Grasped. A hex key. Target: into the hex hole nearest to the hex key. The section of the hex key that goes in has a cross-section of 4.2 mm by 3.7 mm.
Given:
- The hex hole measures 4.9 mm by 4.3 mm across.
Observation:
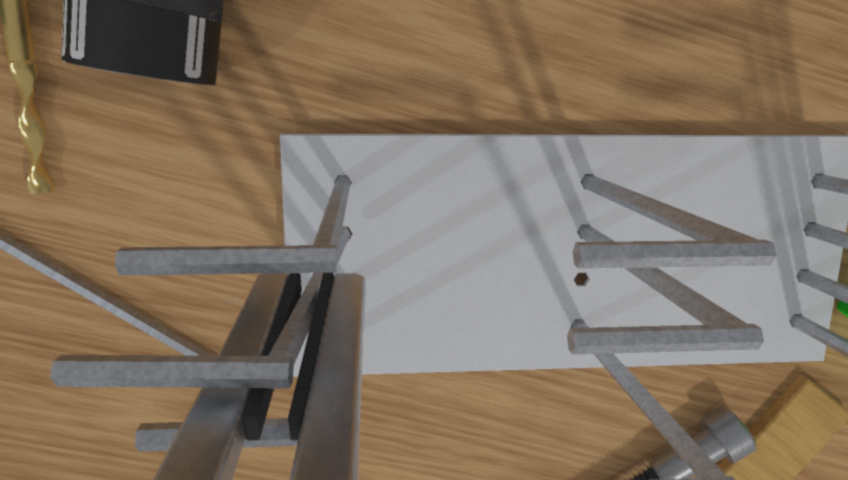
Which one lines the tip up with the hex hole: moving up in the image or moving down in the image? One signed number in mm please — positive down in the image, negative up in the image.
+2
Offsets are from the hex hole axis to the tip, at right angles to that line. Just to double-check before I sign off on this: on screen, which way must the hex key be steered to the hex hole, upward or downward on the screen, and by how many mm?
Downward, 2 mm
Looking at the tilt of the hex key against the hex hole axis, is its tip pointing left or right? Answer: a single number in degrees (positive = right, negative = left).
+4
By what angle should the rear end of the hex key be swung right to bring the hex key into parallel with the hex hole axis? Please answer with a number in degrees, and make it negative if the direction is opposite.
+4
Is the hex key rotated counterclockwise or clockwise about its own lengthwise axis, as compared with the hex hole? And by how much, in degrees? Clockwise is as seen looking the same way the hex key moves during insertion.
0°
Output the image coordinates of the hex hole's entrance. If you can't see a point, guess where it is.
[344, 234]
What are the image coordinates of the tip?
[342, 233]
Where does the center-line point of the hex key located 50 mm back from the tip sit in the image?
[313, 294]
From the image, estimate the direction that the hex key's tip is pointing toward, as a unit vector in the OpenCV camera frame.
[-0.02, -0.24, 0.97]
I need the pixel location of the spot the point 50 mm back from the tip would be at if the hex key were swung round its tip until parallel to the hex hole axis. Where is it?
[331, 294]
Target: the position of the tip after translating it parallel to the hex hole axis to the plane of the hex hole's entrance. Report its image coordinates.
[343, 228]
